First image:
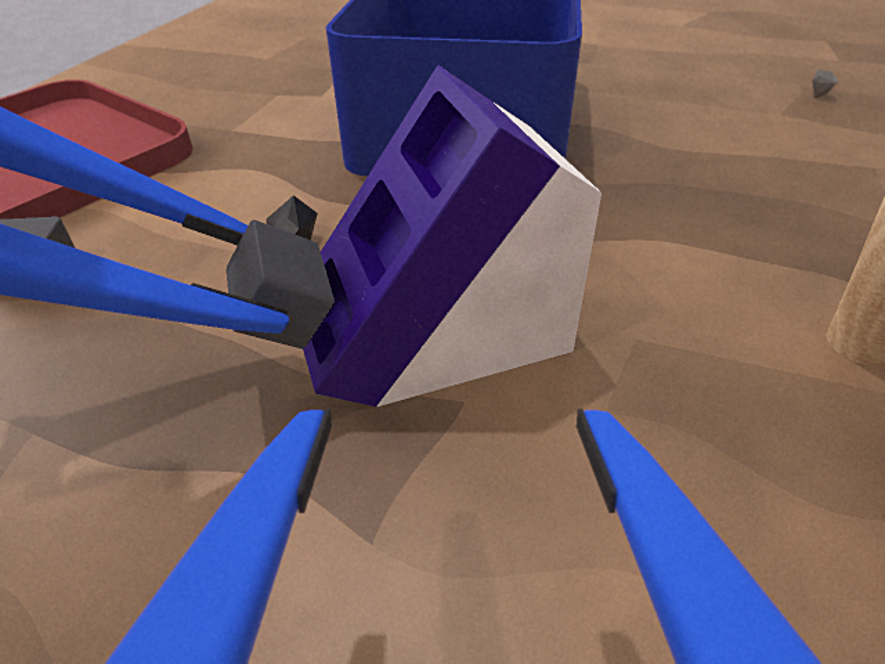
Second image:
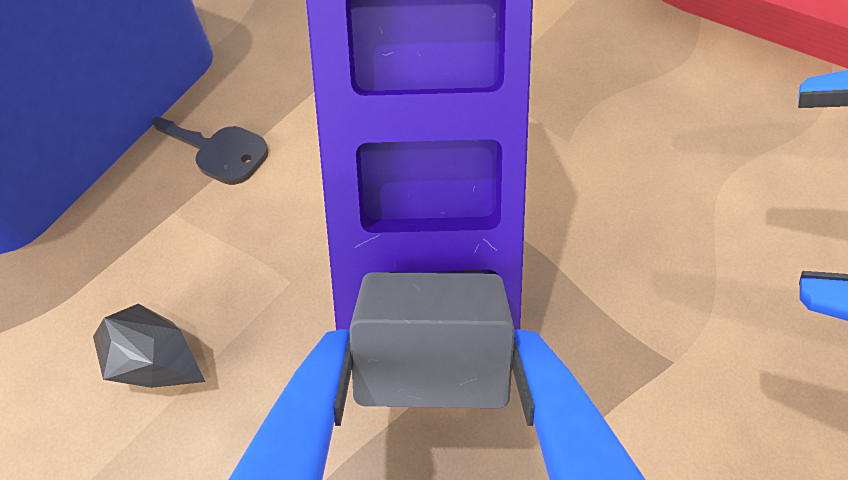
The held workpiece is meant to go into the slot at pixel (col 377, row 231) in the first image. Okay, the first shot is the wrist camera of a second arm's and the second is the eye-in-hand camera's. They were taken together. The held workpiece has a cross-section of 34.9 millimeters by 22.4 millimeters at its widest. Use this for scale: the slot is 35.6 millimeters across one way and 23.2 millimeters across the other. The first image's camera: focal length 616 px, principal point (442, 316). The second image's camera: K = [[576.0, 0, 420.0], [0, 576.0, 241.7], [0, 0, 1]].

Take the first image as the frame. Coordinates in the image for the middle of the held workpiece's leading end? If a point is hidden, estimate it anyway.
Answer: (310, 294)
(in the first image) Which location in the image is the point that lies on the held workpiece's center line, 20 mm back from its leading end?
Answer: (254, 276)
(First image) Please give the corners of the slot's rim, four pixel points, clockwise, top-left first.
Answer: (380, 176), (413, 231), (372, 290), (346, 230)
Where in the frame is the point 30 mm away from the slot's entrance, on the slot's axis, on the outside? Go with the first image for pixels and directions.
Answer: (294, 195)
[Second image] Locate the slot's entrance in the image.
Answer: (429, 187)
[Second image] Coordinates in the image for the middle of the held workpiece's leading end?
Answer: (432, 312)
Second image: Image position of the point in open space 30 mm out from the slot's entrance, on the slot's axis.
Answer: (432, 227)
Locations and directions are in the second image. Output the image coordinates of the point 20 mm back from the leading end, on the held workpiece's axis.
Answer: (431, 356)
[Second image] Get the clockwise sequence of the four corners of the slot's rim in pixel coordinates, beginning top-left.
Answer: (354, 142), (502, 138), (500, 229), (361, 233)
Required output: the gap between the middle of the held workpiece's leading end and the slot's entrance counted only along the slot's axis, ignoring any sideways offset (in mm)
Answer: 7.7 mm
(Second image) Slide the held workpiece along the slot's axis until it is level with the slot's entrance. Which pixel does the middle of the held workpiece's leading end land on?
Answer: (431, 298)
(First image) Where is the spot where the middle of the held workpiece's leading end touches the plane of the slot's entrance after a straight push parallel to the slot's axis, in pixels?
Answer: (330, 300)
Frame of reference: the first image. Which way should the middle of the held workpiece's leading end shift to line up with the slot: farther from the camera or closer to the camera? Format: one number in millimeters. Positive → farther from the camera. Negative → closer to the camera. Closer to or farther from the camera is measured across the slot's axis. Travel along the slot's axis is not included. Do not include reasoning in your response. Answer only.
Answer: -13.8
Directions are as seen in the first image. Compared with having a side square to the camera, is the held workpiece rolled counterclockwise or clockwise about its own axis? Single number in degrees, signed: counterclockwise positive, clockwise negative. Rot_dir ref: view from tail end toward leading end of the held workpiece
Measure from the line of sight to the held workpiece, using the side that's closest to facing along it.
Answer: -32
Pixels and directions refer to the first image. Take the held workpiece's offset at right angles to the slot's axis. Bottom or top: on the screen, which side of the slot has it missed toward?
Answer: bottom
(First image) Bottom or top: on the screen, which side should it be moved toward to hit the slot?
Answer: top
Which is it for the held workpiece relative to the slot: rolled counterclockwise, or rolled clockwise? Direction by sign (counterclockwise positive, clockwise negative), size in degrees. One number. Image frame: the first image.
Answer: -2
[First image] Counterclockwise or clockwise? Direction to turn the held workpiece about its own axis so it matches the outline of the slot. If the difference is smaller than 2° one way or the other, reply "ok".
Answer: ok
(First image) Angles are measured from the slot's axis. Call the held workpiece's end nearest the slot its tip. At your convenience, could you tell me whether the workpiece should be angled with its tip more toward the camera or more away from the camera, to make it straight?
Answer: Away
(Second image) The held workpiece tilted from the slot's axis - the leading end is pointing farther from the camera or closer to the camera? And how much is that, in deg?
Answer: closer, 1°
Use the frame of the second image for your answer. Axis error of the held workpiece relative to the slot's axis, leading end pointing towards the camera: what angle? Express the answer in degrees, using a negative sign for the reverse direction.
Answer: +1
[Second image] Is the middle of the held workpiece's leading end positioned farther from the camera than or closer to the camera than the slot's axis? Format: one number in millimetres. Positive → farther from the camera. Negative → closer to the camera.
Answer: +30.6
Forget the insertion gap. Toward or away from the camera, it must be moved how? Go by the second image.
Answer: Toward the camera
